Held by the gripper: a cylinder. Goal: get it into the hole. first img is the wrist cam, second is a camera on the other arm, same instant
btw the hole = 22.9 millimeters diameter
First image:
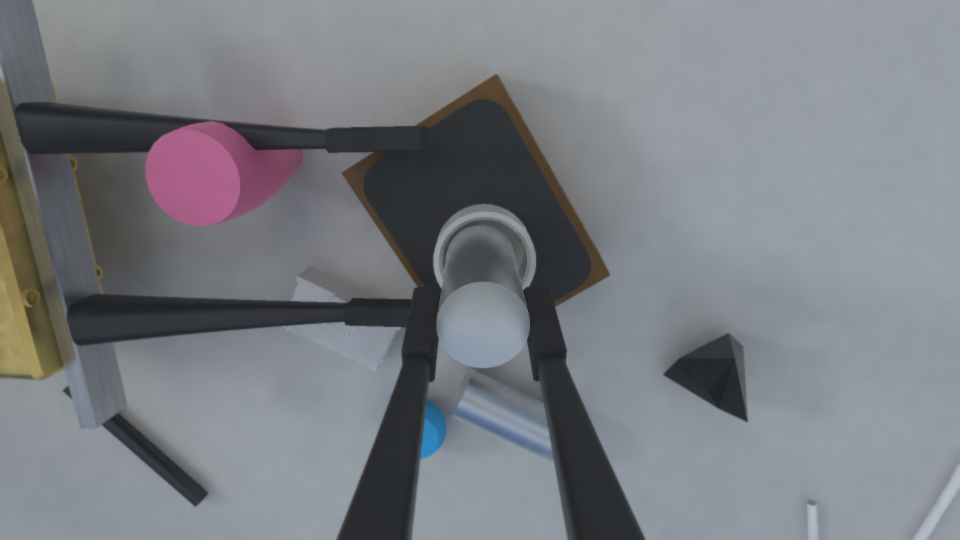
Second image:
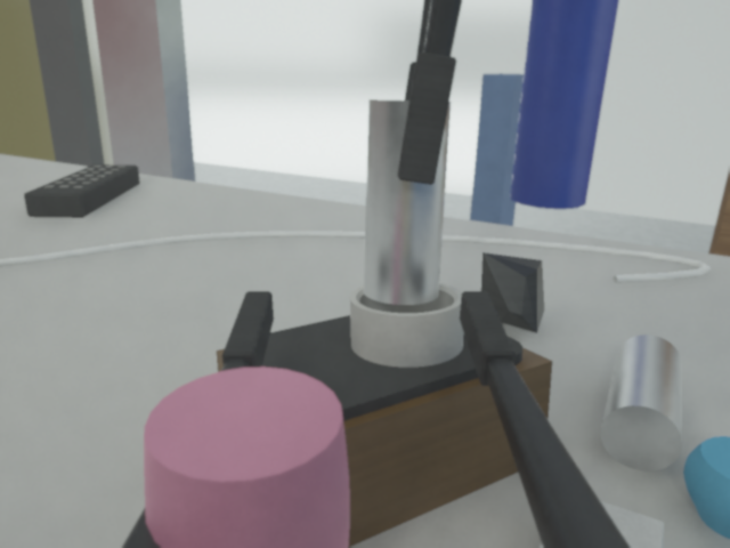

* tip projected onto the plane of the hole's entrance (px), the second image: (400, 297)
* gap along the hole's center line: 1.3 mm

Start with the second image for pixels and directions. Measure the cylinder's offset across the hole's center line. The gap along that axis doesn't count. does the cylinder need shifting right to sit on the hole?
yes

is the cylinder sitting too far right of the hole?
no
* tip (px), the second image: (400, 292)
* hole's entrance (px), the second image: (406, 295)
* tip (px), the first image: (480, 258)
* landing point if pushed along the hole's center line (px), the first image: (480, 257)
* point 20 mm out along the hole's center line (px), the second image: (406, 214)
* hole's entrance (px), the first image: (484, 262)
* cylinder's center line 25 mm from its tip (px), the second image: (405, 187)

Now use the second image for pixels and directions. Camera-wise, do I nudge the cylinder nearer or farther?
farther

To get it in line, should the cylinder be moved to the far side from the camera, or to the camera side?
To the far side from the camera, 1.2 mm.

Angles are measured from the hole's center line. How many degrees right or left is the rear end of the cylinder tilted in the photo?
3° right.

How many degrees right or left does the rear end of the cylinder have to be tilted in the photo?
3° left.
